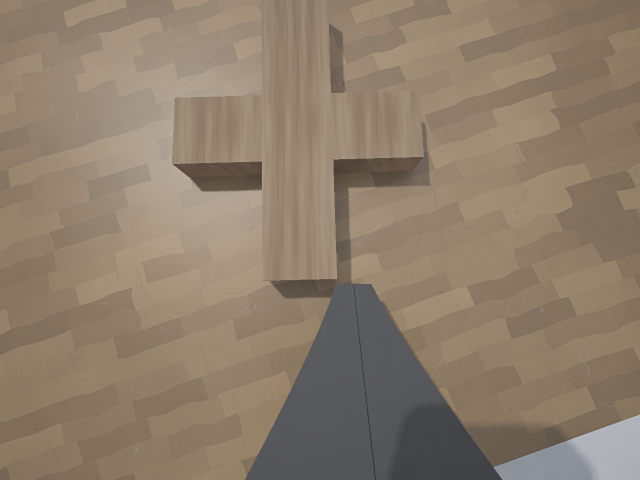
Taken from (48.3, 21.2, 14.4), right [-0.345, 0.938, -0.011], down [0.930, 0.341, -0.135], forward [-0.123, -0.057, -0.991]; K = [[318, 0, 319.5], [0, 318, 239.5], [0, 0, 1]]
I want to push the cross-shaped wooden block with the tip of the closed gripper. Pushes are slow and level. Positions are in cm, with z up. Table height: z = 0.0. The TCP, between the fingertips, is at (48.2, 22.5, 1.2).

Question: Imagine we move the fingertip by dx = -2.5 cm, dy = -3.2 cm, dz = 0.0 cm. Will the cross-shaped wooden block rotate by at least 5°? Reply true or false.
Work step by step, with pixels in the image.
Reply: The push goes from (352, 292) to (301, 209).
In the image, it goes mostly up.
The center of mass is at (298, 135). Projected to the push's height, it's at (297, 131).
The push's line passes left of the center of mass.
Pushing up, left of the center of mass, turns it clockwise.
Answer: true
